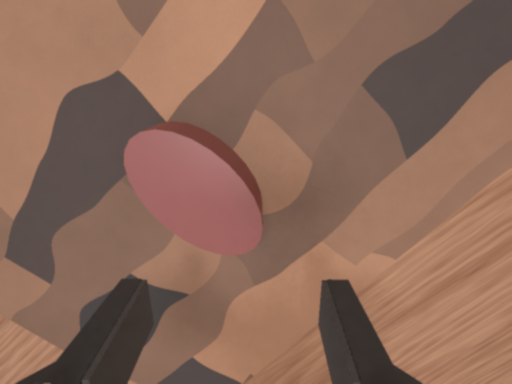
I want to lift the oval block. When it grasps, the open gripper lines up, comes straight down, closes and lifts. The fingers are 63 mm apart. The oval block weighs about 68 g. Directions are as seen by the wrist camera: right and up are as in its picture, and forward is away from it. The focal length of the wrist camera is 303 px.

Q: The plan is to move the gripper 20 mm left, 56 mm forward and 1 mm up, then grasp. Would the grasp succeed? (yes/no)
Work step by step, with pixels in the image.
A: Open fingertips: (149, 264) and (262, 264)
Their height above the table: 14 mm
Way in: clear.
Between the pads: nothing. They close 5 mm to the side of it.
Answer: no

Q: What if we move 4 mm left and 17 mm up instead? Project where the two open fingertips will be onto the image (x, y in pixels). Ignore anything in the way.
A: (140, 256) and (308, 256)

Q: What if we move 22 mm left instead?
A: (93, 301) and (260, 302)
